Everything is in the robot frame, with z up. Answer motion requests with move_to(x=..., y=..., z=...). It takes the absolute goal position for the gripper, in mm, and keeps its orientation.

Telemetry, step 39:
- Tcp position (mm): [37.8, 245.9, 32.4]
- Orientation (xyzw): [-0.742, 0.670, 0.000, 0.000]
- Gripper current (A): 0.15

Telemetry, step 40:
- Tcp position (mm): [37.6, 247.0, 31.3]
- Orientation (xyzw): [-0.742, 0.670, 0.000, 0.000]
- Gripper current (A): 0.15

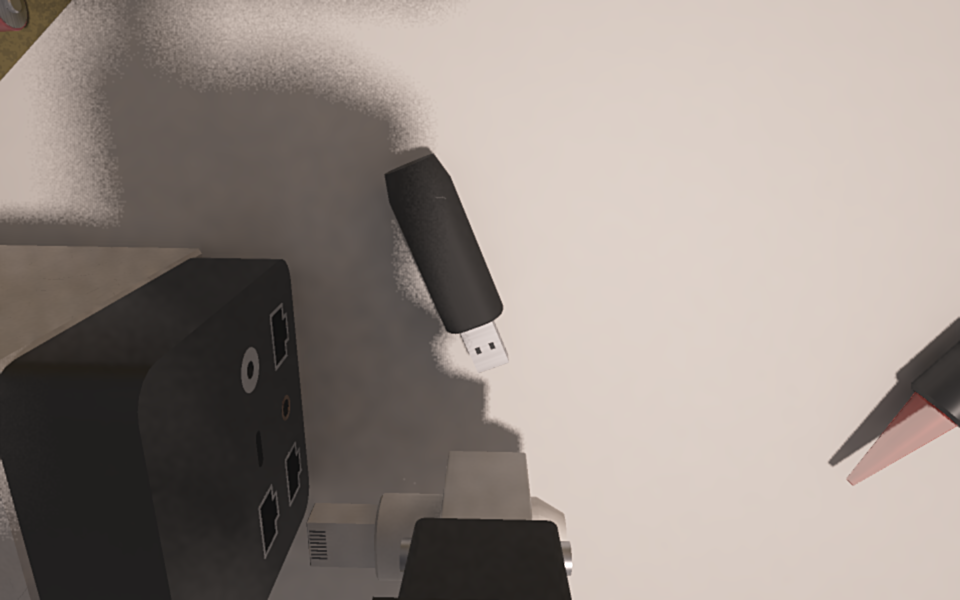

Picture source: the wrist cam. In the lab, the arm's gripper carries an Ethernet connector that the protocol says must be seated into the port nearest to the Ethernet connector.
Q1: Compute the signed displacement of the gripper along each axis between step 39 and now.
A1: [-0.2, 1.1, -1.1]
